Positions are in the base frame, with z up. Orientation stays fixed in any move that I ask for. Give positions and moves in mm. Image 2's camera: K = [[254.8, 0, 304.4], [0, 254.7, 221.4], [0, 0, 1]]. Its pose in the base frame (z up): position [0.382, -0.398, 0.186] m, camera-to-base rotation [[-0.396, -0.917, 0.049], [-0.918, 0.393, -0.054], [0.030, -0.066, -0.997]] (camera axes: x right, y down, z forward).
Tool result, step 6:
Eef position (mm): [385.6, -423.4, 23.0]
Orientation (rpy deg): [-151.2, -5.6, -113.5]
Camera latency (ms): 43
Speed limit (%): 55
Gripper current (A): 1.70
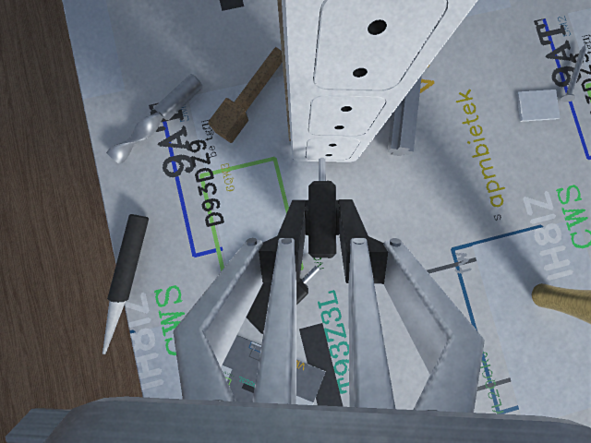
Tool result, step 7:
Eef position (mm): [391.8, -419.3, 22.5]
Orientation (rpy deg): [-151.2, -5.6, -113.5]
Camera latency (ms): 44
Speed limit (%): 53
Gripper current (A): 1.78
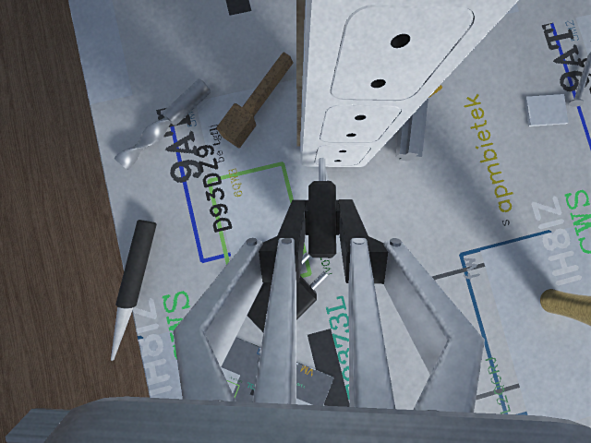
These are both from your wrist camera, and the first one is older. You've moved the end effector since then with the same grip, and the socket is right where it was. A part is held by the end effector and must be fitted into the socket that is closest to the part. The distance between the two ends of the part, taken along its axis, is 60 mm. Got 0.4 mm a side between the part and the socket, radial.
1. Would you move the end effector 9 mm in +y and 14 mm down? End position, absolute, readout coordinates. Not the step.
[391.8, -410.3, 8.5]
